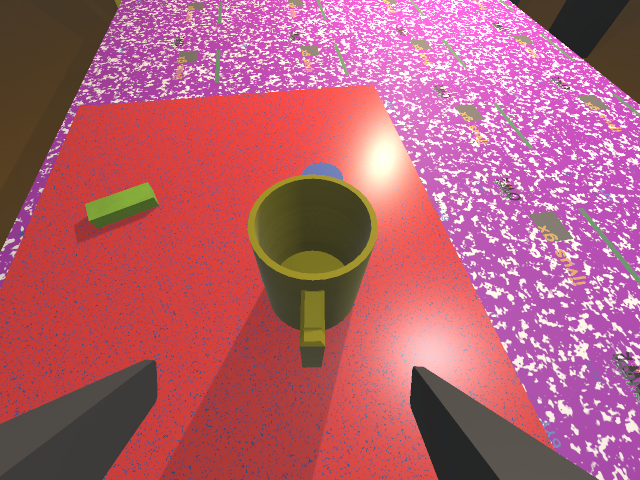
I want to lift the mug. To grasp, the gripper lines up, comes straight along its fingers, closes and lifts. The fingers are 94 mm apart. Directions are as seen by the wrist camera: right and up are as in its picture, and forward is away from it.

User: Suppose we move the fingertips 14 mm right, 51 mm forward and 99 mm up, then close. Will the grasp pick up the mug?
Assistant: No.

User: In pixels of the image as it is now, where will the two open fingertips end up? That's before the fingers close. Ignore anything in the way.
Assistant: (235, 151) and (408, 156)

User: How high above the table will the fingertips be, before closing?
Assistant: 109 mm

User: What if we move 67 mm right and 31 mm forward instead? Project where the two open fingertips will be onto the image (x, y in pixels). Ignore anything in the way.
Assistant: (334, 348) and (531, 353)

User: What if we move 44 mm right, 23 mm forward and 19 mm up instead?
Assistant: (284, 312) and (492, 317)

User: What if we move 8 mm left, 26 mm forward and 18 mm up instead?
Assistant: (172, 312) and (377, 318)

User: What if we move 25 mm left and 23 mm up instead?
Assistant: (88, 315) and (342, 322)

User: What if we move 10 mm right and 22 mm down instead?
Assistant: (184, 437) and (438, 442)

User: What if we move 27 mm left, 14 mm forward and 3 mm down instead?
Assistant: (110, 370) and (336, 375)

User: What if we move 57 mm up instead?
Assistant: (157, 225) and (411, 233)

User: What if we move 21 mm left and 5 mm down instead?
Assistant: (99, 392) and (354, 397)
